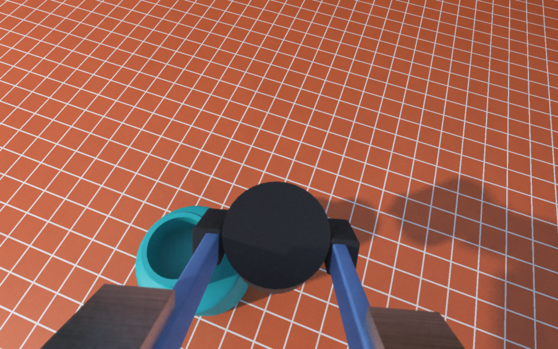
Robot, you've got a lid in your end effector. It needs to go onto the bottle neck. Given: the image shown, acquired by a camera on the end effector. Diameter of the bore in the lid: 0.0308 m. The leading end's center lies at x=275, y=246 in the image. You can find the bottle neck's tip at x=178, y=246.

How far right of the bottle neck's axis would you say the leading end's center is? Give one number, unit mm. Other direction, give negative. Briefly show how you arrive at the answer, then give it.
Leading end at x=275, y=246, bottle neck at x=178, y=246
Gap along the axis ≈ 2.2 mm
Pushed straight on, it lands at x=275, y=247
Its miss has a component of 96.7 px right
Scale that way ≈ 2.48 px/mm
Offset = 96.7 / 2.48 = 39.0 mm
=> +39.0
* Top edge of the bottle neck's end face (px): x=183, y=212
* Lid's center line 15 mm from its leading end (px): x=276, y=237
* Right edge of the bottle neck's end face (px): x=214, y=246
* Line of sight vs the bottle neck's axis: 21°
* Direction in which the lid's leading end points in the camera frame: [-0.03, 0.43, 0.90]
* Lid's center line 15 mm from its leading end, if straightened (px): x=276, y=237
